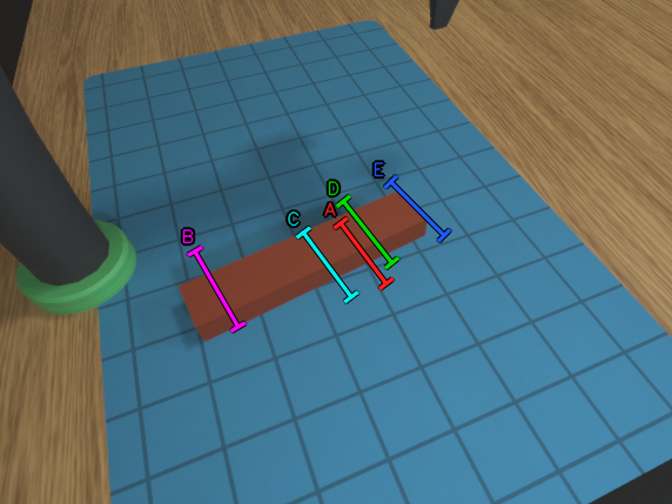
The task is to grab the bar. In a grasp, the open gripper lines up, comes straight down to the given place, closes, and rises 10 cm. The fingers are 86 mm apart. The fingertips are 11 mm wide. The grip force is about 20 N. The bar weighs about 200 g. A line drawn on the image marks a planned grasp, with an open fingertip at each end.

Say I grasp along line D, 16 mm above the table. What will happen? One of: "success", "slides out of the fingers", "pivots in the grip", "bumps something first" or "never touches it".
success
